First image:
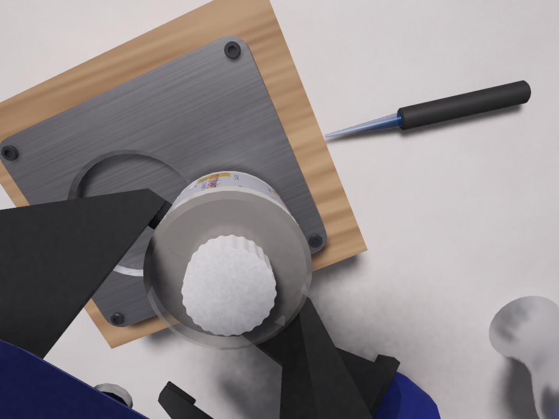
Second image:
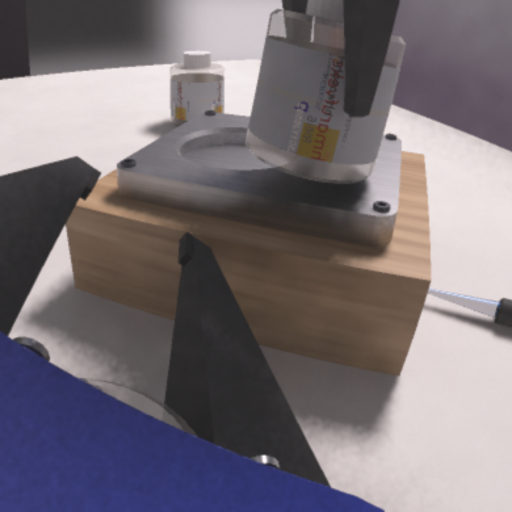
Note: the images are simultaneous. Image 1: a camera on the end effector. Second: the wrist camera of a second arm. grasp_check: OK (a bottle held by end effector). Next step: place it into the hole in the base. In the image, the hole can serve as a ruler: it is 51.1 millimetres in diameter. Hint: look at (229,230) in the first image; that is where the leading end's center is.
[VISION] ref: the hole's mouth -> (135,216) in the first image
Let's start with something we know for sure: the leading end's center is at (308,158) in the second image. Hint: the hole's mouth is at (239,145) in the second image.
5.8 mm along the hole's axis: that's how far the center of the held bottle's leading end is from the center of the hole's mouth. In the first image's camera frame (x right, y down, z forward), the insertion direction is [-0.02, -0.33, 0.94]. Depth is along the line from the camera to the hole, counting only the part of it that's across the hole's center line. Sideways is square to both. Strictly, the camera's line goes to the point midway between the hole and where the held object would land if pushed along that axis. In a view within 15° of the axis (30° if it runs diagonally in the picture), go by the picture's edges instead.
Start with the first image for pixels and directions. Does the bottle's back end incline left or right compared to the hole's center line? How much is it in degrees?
Right, 1°

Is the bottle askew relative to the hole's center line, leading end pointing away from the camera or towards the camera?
Away

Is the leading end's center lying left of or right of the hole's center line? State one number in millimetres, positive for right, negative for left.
35.4

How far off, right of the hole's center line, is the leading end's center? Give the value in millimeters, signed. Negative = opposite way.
35.4
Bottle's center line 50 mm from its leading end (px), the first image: (229,274)
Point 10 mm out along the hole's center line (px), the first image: (127,225)
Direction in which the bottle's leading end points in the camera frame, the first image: [-0.11, -0.20, 0.97]
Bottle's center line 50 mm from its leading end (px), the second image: (338,24)
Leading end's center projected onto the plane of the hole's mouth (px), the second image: (306,173)
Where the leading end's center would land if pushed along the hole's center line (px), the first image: (230,225)

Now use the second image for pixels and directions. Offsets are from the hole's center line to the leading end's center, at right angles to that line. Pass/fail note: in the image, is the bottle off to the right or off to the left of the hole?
Off to the right

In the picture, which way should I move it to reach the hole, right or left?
left
